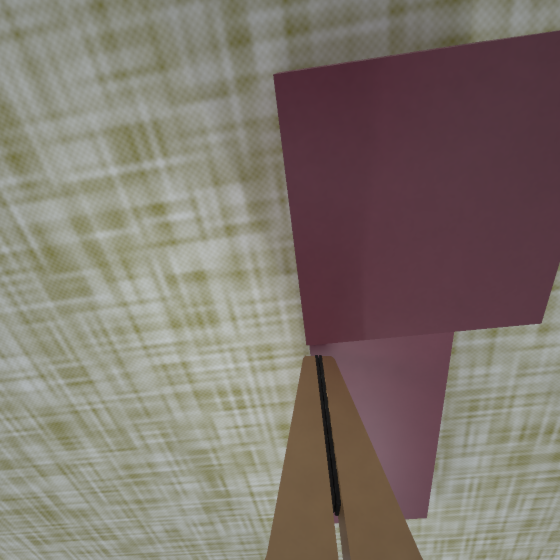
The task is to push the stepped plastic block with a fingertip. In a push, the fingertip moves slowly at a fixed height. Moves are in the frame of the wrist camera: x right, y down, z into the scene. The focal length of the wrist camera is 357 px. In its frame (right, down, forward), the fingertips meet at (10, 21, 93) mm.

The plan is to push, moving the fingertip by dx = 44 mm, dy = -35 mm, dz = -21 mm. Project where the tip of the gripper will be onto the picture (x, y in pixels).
(548, 207)

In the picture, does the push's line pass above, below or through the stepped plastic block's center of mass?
Through it

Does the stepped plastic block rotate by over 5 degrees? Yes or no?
No

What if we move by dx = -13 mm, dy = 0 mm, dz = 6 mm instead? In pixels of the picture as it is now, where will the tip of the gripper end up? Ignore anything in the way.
(267, 355)
